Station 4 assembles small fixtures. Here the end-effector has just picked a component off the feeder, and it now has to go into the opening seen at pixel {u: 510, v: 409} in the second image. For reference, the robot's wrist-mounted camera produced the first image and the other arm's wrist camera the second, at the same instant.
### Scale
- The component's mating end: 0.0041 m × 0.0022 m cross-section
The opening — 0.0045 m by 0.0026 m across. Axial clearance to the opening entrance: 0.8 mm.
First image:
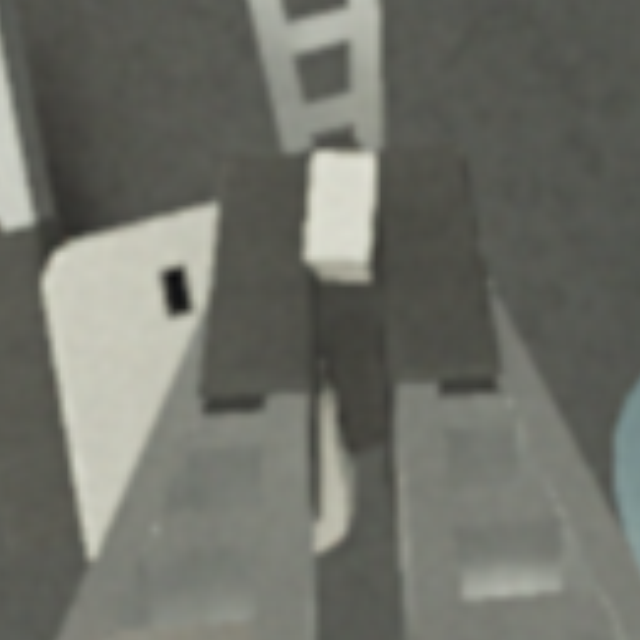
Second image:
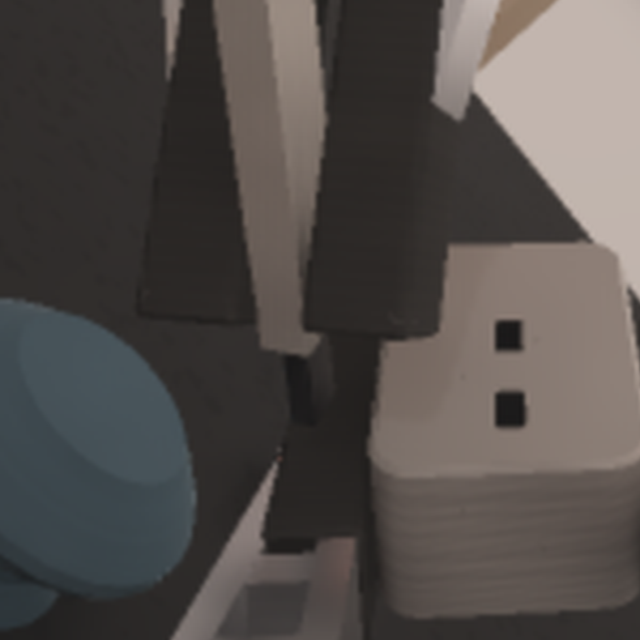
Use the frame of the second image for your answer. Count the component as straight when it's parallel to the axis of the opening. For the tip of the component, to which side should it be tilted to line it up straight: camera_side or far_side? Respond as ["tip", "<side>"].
["tip", "camera_side"]
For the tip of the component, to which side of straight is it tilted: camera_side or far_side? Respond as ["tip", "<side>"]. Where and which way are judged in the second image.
["tip", "far_side"]
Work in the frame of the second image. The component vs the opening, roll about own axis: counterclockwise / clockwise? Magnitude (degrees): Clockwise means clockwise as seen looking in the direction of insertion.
Clockwise, 17°
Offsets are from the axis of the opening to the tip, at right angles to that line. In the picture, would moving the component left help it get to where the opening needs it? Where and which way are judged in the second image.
No
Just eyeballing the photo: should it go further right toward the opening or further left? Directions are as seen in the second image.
It should go further right.
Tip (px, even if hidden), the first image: [349, 245]
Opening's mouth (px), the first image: [176, 291]
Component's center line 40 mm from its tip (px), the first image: [340, 207]
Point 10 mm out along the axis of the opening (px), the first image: [162, 293]
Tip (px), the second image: [313, 407]
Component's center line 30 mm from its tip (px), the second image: [276, 91]
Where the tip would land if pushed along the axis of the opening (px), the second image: [314, 415]
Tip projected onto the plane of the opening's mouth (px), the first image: [349, 246]
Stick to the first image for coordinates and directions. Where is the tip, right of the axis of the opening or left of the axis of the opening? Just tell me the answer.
Right
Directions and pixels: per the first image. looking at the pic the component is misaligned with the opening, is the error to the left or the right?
to the right
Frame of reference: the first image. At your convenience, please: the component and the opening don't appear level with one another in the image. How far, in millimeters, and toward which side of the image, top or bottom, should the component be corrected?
Toward the bottom, 4 mm
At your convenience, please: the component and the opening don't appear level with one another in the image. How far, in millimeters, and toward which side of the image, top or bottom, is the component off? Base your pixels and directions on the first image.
Toward the top, 4 mm
